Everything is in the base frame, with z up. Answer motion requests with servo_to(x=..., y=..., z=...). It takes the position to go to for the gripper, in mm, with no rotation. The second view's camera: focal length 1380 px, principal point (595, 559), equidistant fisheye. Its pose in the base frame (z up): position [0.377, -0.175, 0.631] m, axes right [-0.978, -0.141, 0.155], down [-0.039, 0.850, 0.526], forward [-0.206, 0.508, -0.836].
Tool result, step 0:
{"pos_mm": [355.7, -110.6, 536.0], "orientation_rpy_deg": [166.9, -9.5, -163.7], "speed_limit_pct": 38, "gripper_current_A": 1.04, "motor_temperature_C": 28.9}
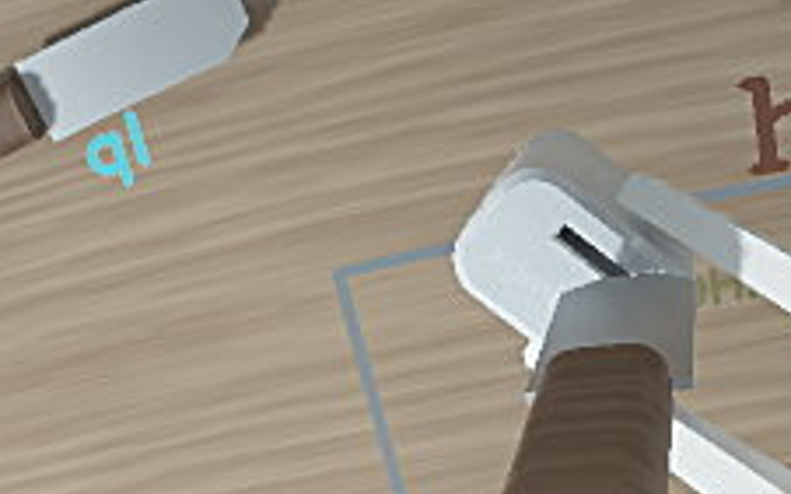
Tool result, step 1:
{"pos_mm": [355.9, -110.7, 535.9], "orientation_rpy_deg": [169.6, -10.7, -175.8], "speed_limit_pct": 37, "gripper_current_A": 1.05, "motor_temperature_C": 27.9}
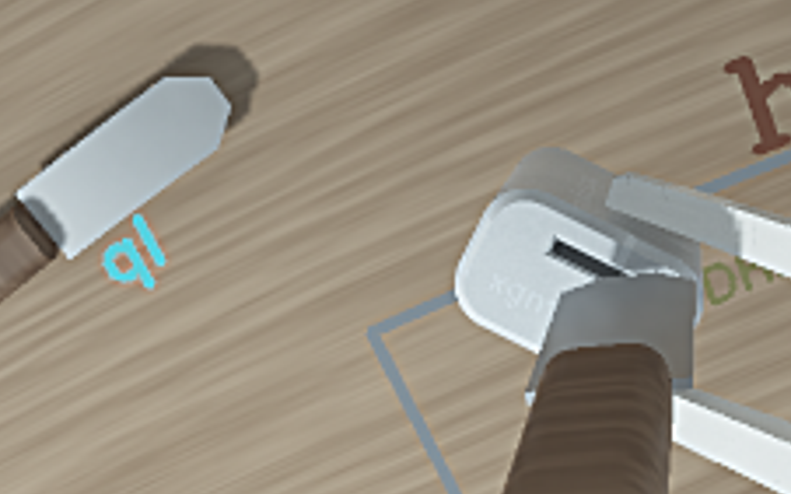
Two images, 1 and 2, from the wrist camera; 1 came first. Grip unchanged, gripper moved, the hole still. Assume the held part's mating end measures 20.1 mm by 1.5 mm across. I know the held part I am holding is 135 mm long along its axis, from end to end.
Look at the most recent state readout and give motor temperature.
27.9 C
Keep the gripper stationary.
servo_to(x=355.9, y=-110.7, z=535.9)
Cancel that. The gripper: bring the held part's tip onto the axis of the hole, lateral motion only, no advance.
servo_to(x=358.5, y=-110.2, z=535.3)
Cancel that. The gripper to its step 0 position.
servo_to(x=355.7, y=-110.6, z=536.0)
